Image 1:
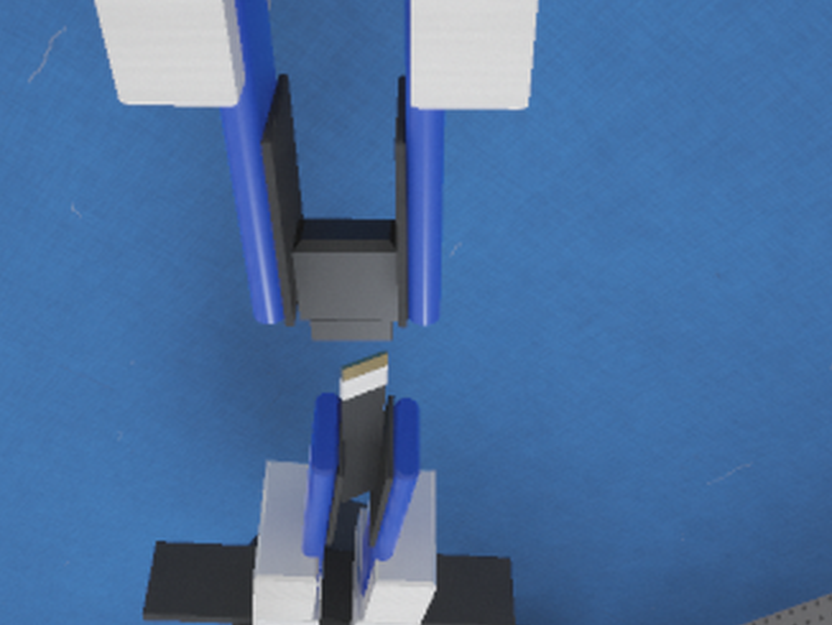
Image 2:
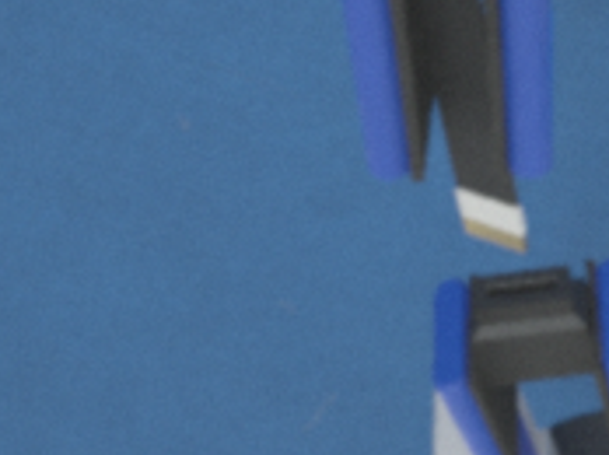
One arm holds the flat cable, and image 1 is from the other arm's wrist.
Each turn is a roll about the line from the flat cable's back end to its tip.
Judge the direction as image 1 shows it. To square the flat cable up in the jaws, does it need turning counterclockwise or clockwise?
Clockwise
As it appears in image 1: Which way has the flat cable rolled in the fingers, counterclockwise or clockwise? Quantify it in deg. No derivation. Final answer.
27° counterclockwise
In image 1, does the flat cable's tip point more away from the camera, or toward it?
Toward
